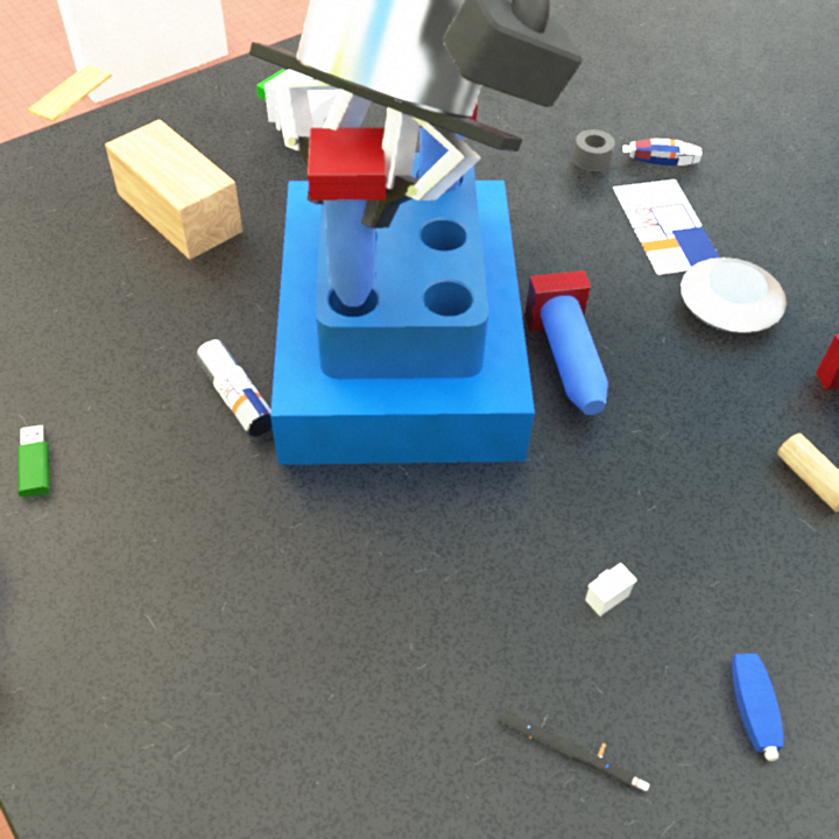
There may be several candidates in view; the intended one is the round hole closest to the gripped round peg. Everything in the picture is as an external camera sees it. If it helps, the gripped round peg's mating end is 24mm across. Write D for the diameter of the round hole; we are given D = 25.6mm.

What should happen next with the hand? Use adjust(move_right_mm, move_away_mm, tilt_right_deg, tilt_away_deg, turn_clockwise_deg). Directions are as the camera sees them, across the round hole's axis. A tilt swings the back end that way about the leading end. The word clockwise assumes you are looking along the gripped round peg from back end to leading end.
adjust(0.0, 0.0, 0, 0, 0)
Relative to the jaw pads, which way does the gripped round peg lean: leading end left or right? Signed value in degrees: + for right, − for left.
0
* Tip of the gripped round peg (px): [353, 297]
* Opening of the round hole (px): [353, 298]
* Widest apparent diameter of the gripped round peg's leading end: 25 px
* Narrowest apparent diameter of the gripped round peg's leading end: 18 px
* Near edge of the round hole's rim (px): [354, 315]
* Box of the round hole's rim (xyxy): [328, 280, 377, 315]
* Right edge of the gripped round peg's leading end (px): [365, 297]
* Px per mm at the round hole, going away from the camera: 1.4
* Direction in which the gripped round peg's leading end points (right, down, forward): [-0.02, 0.62, 0.79]
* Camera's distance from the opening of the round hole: 52.1 cm
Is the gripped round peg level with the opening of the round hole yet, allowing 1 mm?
Yes
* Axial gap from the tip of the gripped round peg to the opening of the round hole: 0 mm
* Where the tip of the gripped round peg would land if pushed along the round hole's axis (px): [353, 298]
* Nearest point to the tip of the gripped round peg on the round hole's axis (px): [353, 297]
